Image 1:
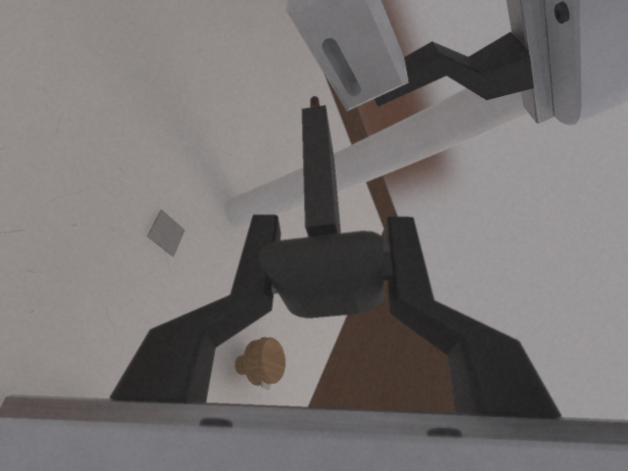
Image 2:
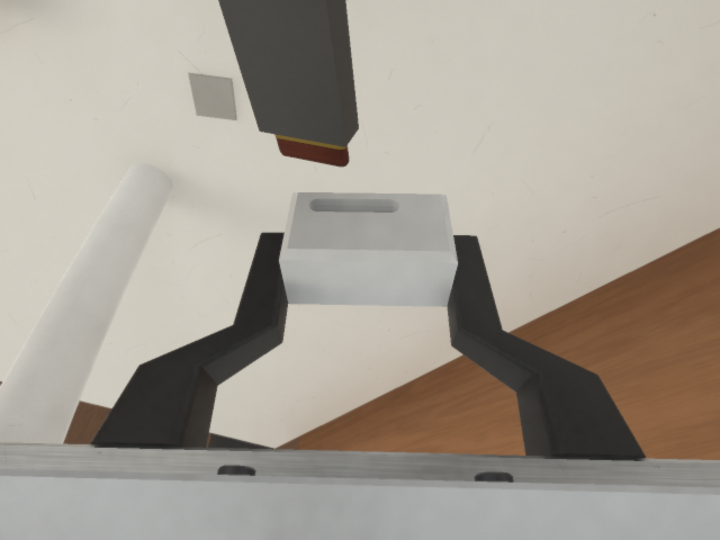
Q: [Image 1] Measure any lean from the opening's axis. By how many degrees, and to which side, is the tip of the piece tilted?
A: 4.5° to the left

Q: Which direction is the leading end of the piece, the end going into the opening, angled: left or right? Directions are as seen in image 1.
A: left

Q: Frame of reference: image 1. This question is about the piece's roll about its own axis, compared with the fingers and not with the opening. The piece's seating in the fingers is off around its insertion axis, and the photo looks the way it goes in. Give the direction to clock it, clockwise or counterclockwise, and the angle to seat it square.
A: clockwise, 7.3°

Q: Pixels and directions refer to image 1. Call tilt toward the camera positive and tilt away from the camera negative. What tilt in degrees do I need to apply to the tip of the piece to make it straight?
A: -3.0°

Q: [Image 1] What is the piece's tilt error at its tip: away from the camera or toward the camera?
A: The tip is off by 3.0° toward the camera.

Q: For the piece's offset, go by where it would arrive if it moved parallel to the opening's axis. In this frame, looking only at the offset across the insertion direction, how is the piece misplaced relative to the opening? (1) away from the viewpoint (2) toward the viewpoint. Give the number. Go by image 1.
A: 1

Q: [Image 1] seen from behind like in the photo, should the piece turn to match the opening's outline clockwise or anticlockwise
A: anticlockwise

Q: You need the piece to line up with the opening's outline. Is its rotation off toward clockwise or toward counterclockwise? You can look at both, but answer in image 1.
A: It's off toward clockwise.

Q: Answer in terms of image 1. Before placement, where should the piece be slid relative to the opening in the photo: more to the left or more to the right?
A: It should be slid more to the right.

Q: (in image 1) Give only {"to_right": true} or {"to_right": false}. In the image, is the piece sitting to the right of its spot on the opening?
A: {"to_right": false}
